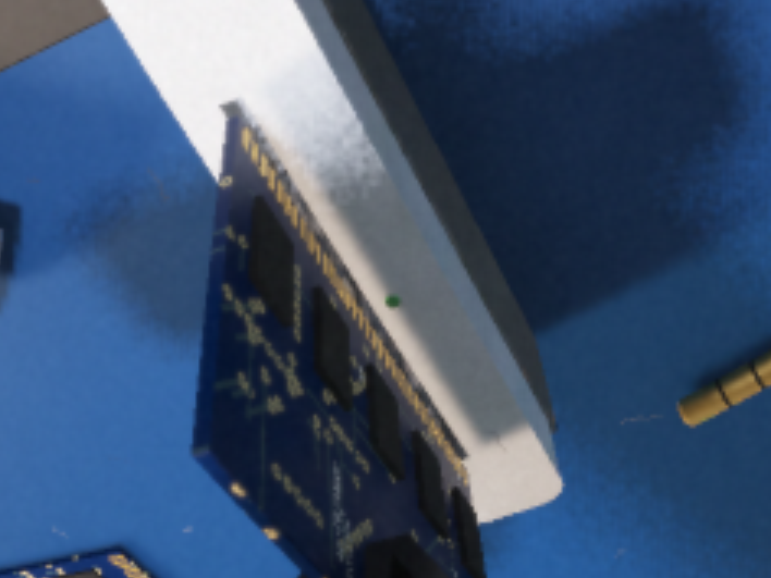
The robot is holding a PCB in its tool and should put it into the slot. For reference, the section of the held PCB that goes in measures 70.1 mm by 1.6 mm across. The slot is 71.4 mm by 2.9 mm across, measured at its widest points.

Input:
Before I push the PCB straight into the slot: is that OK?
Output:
Yes. It's lined up and straight, so guide it straight in.
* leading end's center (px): (363, 324)
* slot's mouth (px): (362, 311)
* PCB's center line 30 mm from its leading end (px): (377, 515)
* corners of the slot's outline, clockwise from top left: (218, 106), (242, 97), (469, 457), (451, 463)
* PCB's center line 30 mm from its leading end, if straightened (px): (377, 515)
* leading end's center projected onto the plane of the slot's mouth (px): (363, 310)
